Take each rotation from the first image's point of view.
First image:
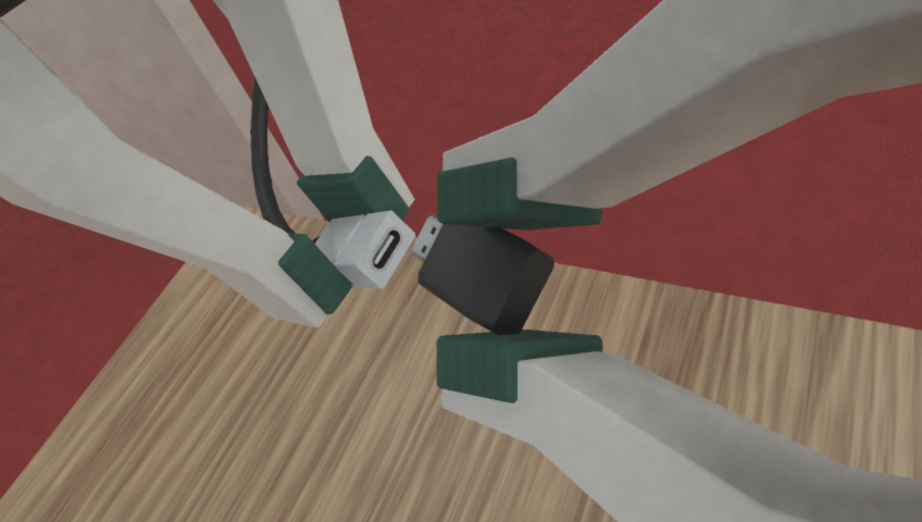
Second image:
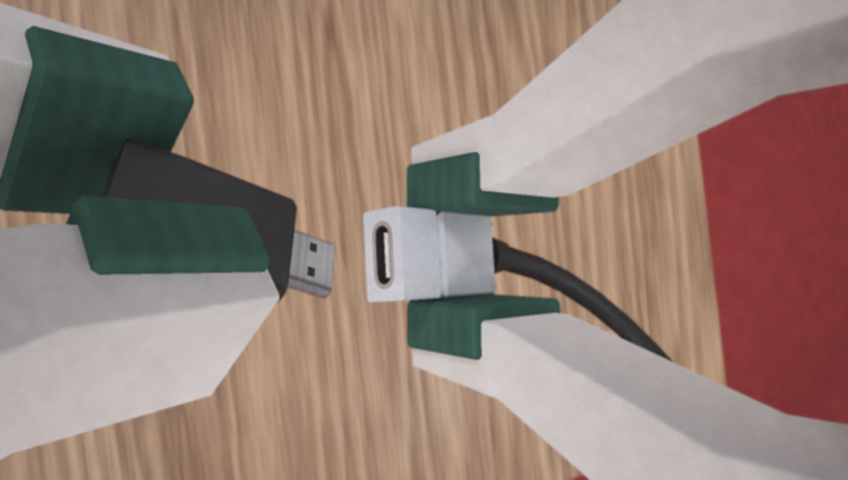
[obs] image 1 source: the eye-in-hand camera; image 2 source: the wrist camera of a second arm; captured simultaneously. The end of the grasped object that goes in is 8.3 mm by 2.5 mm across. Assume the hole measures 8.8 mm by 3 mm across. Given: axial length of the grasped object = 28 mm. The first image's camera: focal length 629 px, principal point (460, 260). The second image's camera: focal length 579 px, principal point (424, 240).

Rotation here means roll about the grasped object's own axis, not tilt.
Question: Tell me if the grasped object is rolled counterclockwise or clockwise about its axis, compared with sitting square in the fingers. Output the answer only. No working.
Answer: clockwise
